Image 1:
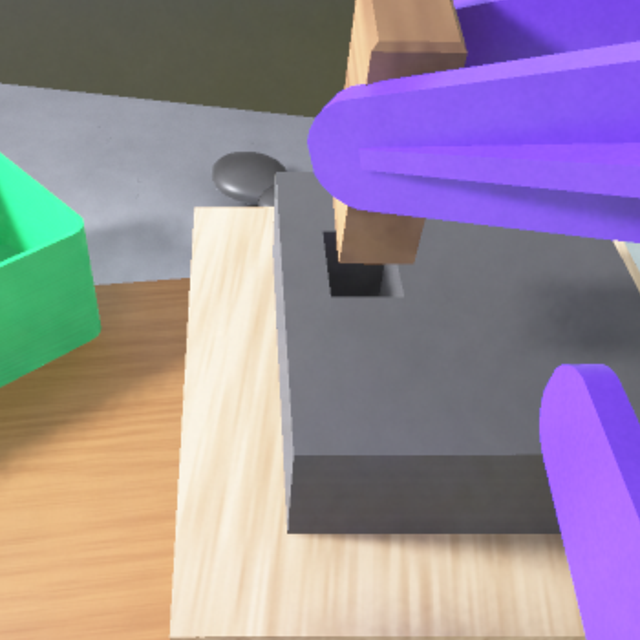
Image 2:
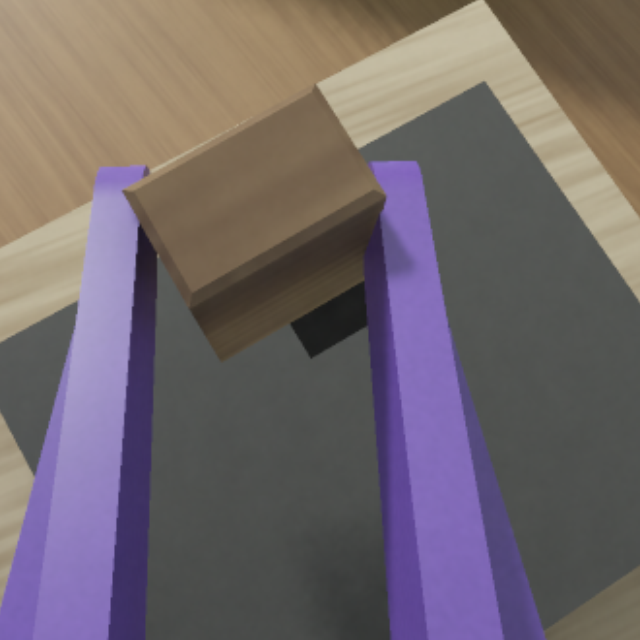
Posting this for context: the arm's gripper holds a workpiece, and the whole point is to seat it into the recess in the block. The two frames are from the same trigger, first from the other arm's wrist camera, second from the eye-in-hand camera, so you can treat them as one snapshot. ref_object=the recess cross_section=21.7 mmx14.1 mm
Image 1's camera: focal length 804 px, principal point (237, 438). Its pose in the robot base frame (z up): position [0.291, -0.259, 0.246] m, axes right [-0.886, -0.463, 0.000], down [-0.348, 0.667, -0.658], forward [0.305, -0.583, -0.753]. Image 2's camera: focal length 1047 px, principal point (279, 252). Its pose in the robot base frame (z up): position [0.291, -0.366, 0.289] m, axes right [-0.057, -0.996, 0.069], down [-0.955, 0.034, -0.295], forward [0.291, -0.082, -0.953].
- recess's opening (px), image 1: (361, 262)
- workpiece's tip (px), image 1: (370, 227)
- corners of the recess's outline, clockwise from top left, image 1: (322, 231), (390, 231), (404, 297), (330, 297)
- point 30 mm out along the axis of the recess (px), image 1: (381, 119)
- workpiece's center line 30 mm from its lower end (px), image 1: (401, 61)
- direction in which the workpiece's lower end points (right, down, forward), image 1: [-0.01, 0.57, 0.82]
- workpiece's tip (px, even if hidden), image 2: (267, 279)
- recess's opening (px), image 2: (350, 278)
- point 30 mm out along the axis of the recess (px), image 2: (385, 206)
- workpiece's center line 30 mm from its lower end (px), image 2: (257, 214)
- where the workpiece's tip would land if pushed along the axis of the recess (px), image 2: (260, 313)
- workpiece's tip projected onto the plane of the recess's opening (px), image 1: (359, 306)
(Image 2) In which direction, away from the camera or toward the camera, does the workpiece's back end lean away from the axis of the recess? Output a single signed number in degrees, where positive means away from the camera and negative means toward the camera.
-5.4
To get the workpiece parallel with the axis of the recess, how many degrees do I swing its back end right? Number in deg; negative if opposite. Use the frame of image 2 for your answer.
+3.6
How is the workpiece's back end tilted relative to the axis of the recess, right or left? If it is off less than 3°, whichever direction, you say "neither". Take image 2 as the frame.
left
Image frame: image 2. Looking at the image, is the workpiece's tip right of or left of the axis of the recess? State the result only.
left
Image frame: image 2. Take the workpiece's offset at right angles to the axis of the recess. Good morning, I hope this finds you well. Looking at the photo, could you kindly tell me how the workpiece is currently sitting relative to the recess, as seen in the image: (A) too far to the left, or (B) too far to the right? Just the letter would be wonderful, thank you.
A
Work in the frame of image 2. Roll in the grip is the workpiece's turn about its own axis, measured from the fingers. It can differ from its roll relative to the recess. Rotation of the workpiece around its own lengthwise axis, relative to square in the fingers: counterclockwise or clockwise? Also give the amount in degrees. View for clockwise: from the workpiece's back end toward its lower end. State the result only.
counterclockwise, 28.8°
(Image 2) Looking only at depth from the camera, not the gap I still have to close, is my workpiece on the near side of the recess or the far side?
It's on the near side.
